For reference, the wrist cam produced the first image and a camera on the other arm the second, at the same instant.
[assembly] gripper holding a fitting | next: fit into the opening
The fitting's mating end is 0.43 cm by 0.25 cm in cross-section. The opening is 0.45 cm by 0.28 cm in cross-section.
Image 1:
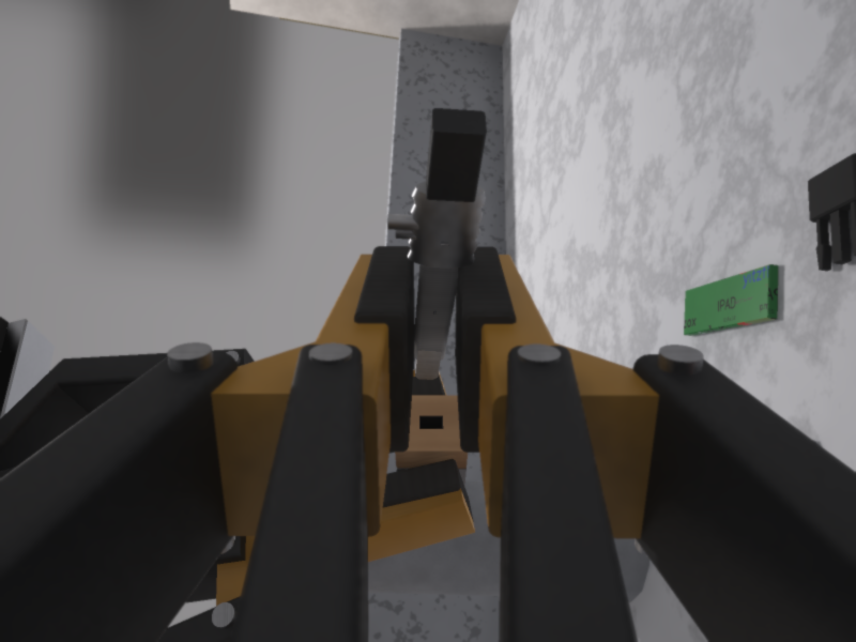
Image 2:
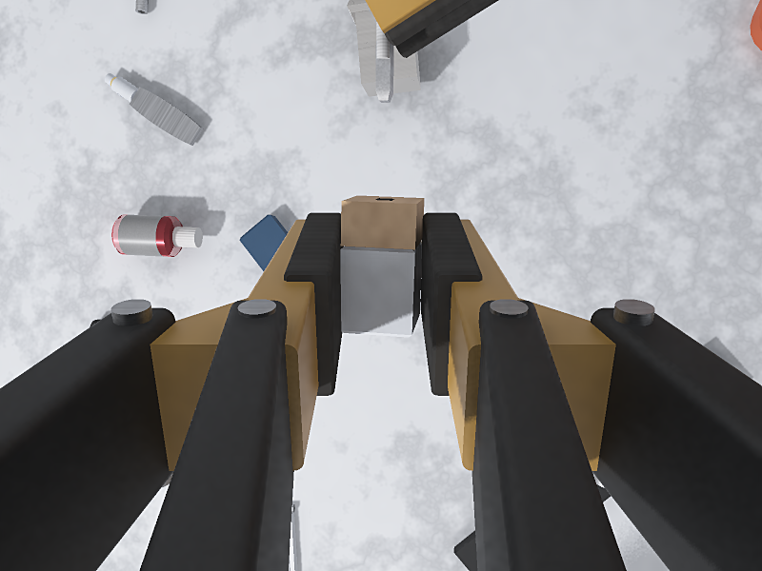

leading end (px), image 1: (425, 376)
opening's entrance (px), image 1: (431, 422)
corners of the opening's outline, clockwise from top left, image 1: (420, 416), (441, 416), (442, 428), (420, 428)
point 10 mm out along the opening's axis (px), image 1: (431, 397)
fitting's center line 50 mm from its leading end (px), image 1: (452, 171)
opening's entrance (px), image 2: (385, 199)
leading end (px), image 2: (384, 101)
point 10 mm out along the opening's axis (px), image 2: (386, 143)
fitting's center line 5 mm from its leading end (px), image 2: (384, 72)
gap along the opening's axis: 17.3 mm
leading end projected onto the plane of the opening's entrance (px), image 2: (381, 199)
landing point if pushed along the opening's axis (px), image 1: (426, 420)
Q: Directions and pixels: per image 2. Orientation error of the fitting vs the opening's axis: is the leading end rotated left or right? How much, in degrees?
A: right, 1 degree
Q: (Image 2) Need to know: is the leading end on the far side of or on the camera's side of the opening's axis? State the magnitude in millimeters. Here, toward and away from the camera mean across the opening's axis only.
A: camera's side, 1.0 mm
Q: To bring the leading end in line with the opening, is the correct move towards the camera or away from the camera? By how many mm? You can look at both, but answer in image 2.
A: away, 1.0 mm
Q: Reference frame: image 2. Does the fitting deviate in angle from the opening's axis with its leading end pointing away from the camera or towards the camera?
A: towards
